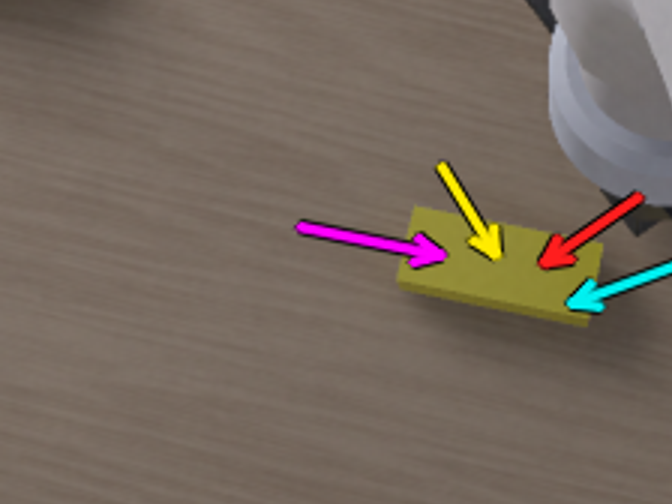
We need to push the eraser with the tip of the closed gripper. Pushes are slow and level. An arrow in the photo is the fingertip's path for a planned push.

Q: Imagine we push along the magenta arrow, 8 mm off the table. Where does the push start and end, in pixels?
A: From (301, 227) to (439, 255)

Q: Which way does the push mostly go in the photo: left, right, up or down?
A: right

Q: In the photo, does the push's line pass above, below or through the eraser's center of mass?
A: Through it

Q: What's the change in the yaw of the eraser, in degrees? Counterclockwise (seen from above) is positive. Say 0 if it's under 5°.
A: 0
